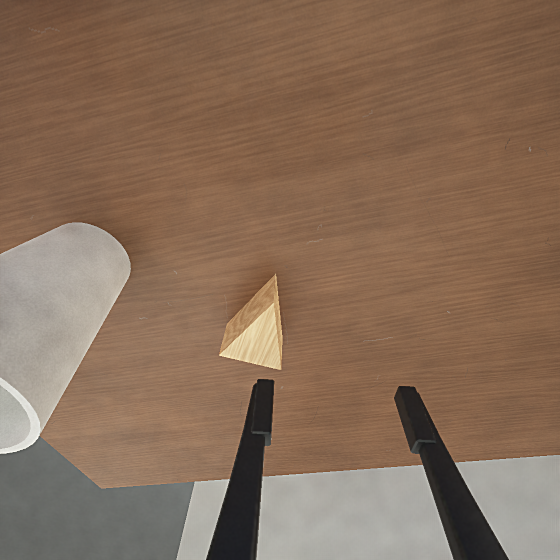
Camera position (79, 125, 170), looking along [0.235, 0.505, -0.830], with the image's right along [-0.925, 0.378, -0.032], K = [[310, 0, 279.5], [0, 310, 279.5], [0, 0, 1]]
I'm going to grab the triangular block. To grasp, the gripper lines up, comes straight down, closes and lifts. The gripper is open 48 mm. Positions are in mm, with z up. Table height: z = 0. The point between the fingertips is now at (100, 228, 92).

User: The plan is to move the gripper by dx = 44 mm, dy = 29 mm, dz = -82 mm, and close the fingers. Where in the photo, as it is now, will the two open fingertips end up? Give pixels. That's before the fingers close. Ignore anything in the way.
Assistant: (237, 325) and (306, 328)

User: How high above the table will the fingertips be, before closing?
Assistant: 9 mm

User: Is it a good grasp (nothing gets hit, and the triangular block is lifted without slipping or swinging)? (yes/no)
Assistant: no

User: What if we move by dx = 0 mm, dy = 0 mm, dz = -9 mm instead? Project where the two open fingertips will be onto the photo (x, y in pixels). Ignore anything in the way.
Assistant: (275, 367) and (389, 373)

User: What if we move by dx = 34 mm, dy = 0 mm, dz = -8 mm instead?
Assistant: (204, 387) and (312, 392)

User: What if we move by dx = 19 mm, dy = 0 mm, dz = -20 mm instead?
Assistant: (238, 358) and (341, 363)

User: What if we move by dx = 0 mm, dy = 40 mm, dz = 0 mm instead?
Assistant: (307, 438) and (412, 443)

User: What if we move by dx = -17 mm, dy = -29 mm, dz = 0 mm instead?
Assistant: (285, 321) and (429, 328)

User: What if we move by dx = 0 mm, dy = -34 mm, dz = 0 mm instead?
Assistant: (235, 325) and (376, 332)

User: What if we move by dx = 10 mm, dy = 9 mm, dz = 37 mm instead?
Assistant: (250, 506) and (400, 514)

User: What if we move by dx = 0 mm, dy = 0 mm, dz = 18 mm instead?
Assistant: (271, 428) and (409, 435)
